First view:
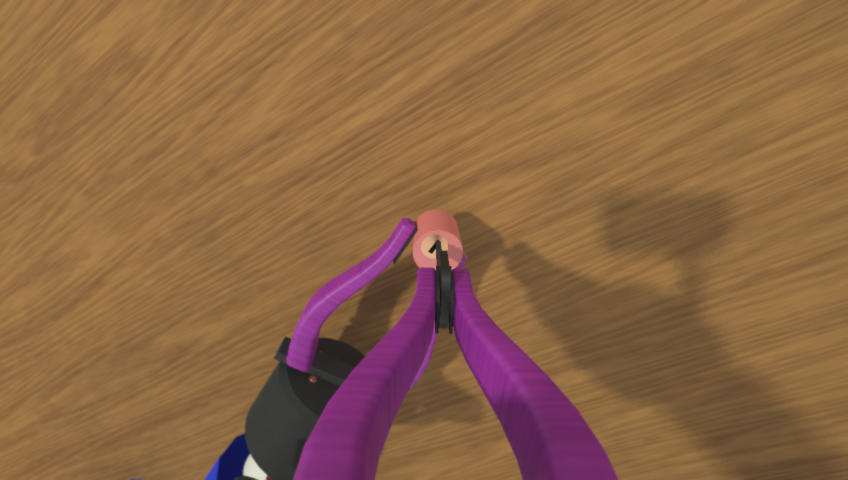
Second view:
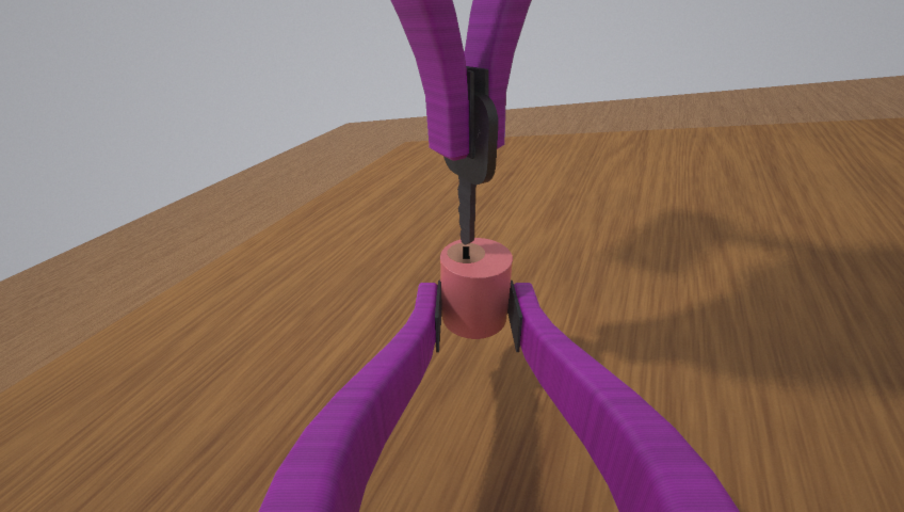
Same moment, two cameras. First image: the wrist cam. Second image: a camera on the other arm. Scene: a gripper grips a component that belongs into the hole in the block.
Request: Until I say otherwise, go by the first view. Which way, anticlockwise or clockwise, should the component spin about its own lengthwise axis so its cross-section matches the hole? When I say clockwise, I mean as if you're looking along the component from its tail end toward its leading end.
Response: Clockwise

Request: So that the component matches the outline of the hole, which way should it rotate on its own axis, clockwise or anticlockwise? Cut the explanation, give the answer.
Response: Clockwise

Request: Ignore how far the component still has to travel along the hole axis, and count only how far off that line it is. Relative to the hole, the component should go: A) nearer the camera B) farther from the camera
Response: B

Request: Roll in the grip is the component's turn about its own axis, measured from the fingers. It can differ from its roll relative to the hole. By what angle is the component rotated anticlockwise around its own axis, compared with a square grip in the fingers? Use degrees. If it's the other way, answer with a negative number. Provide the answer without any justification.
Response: 0.0
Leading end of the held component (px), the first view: (438,243)
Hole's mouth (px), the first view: (434,246)
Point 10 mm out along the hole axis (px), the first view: (435,256)
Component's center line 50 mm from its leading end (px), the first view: (444,301)
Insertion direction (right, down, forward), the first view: [-0.02, -0.44, 0.90]
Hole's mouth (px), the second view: (466,252)
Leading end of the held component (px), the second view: (465,242)
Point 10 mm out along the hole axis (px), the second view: (466,229)
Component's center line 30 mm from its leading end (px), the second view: (466,168)
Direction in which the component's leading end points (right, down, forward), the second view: [0.00, 0.84, 0.55]
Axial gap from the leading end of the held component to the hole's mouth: 2.3 mm
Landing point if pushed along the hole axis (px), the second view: (465,247)
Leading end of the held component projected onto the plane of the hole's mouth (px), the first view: (437,241)
